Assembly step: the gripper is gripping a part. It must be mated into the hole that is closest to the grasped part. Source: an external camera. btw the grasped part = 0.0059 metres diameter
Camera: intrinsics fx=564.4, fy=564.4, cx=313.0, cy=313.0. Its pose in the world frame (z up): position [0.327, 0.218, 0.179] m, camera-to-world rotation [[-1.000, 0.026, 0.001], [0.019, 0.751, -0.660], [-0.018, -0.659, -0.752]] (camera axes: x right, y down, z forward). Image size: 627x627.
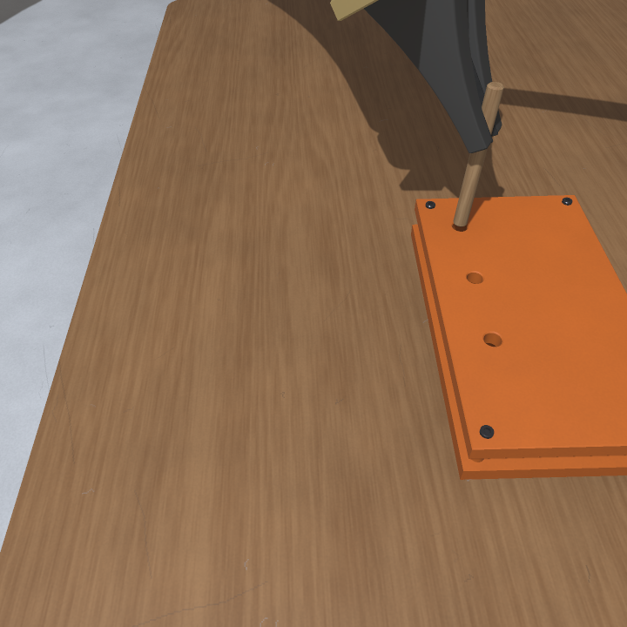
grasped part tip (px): (459, 223)
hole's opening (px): (460, 226)
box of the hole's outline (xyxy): [452, 221, 467, 230]
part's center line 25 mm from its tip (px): (473, 171)
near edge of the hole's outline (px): (459, 230)
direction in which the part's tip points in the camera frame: [-0.03, 0.71, 0.71]
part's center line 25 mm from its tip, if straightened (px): (471, 173)
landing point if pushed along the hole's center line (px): (459, 226)

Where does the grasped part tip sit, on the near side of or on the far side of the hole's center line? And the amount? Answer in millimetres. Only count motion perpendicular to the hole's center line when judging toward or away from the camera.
near side, 0.5 mm

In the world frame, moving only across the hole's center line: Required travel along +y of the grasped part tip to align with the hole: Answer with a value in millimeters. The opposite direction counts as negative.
-0.4

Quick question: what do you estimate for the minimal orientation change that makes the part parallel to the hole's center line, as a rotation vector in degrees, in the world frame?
[-4, 3, 0]

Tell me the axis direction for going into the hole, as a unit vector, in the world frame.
[0.00, 0.00, -1.00]

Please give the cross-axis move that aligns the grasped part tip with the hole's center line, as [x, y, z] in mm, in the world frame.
[-0.5, -0.4, 0.0]

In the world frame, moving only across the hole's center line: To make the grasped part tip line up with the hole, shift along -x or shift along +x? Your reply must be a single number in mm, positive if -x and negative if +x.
0.5

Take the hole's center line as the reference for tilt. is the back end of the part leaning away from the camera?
yes

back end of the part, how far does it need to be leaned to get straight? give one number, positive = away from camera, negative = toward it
-4°

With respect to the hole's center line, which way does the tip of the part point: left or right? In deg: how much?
left, 1°
